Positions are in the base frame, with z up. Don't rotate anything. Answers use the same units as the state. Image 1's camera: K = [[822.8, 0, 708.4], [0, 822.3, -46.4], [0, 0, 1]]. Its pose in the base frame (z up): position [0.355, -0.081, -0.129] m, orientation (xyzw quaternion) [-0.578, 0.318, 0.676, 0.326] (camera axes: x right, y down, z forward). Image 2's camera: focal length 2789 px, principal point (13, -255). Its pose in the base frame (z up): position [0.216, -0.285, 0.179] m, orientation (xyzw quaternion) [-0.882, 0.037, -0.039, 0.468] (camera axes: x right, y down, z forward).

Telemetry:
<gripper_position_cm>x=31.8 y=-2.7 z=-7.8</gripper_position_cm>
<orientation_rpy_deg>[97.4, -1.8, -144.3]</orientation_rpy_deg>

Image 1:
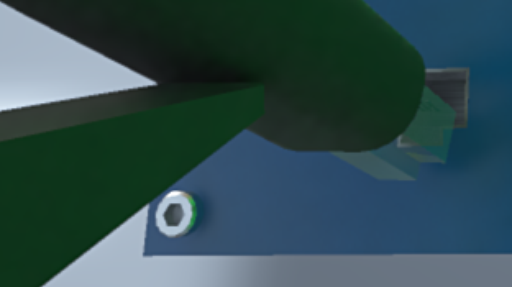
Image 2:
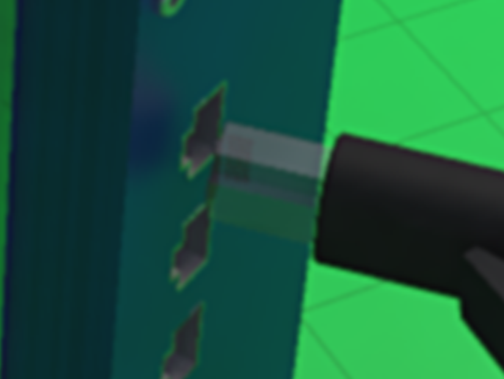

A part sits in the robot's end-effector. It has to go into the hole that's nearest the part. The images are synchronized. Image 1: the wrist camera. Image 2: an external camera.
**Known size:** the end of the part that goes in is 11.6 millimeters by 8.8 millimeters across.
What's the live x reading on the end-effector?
31.8
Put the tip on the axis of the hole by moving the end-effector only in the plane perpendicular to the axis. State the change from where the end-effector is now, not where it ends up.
x=0.3 y=0.4 z=0.1
